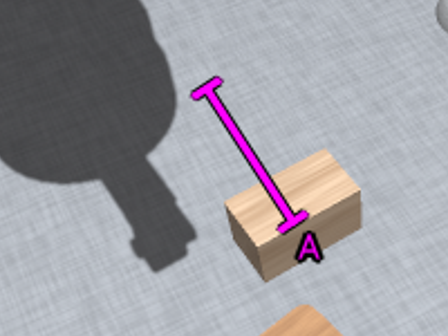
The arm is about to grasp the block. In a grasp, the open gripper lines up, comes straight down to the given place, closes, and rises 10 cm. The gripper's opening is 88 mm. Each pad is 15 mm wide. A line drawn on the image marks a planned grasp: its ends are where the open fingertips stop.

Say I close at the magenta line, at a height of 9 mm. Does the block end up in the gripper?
No.
